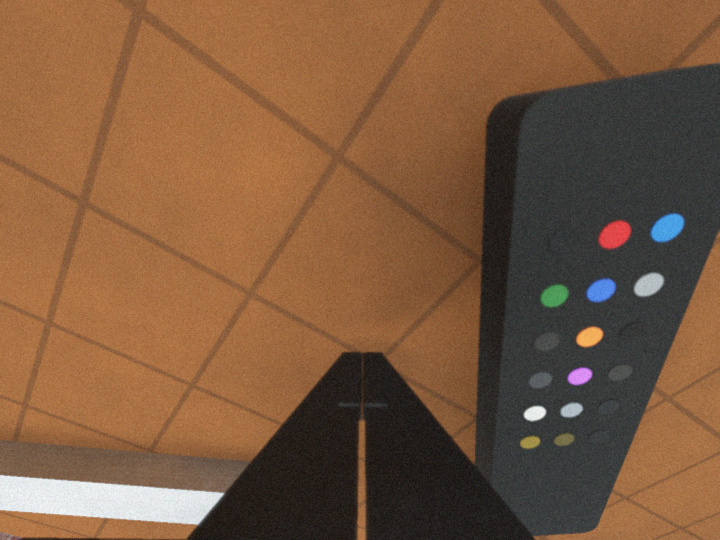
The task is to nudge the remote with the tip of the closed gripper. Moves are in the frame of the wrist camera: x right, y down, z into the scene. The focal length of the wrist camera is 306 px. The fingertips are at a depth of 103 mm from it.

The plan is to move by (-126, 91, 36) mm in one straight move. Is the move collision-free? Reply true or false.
true
